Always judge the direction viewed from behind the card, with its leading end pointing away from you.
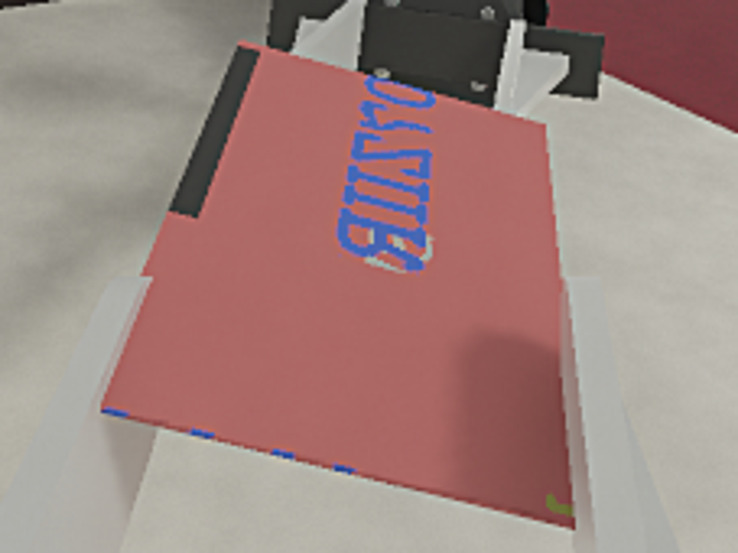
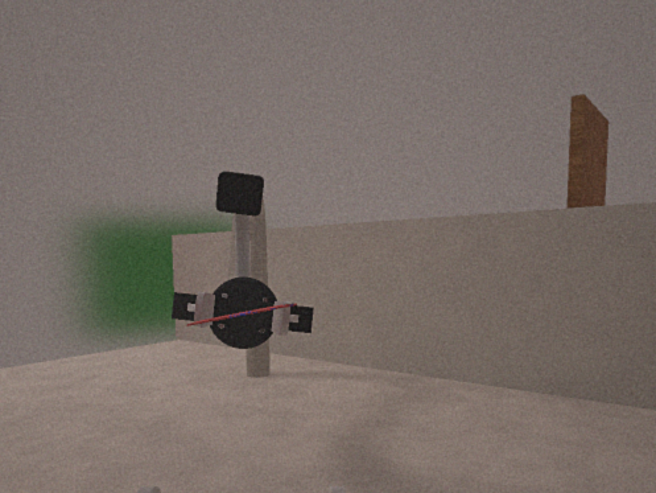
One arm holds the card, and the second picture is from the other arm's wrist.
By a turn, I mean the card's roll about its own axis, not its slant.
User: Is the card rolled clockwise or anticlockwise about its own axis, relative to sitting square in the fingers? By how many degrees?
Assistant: 17° clockwise

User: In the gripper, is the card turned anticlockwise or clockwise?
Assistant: clockwise
